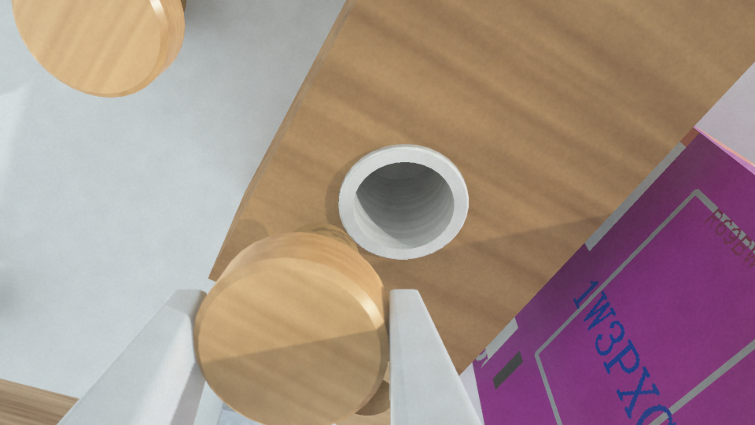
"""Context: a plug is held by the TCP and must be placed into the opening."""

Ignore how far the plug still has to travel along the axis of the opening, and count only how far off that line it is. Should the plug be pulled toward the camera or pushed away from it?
pulled

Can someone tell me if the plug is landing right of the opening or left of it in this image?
It's landing left of it.

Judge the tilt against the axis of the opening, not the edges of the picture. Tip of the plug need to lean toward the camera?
Yes

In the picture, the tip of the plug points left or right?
right
